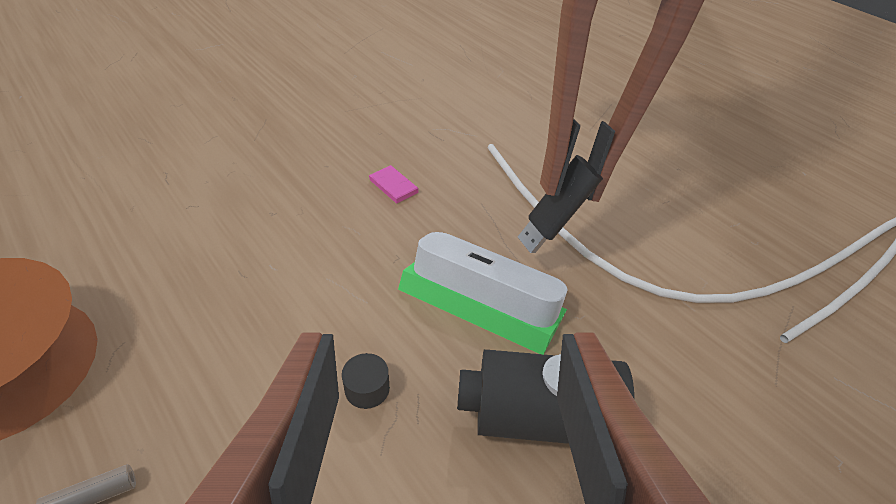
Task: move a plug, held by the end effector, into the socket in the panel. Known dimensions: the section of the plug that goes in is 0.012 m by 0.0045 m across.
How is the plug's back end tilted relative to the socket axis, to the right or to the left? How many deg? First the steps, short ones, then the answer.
Tip at (526, 245)
50 mm back along its center line: (587, 169)
If it were straight, that would be at (552, 153)
The difference has a component of 37.4 px to the right
At about 2.14 px/mm, that's 37.4 / 2.14 = 17.5 mm
Its back end leans asin(17.5 / 50) = 20° that way, so its tip points to the left
So: 20° right

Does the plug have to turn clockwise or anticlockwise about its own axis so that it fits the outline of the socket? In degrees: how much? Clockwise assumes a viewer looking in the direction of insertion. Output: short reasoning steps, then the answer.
Across its tip, its midline runs from (519, 237) to (532, 253)
Matched to the socket, that would run from (517, 237) to (535, 252)
So it's rolled about 26° clockwise
So: 26° anticlockwise

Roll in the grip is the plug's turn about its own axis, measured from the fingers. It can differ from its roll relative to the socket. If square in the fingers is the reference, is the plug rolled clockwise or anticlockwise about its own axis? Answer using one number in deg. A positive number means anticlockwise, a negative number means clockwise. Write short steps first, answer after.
Across its tip, its midline runs from (519, 237) to (532, 253)
Square in the fingers, that would run from (524, 238) to (528, 252)
So it's rolled about 30° anticlockwise
So: 30

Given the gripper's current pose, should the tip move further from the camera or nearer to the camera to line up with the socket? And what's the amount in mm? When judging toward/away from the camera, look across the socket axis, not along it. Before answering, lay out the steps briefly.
Tip at (526, 245), socket at (480, 258)
Gap along the axis ≈ 7.5 mm
Pushed straight in, it lands at (522, 257)
Its miss has a component of 11.8 px further from the camera
Scale that way ≈ 0.9 px/mm
Offset = 11.8 / 0.9 = 13.1 mm
So: 13.1 mm nearer

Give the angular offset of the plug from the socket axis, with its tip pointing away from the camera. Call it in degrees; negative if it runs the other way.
1

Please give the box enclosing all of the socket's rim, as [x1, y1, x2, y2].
[467, 252, 493, 265]

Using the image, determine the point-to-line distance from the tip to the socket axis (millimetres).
24.4
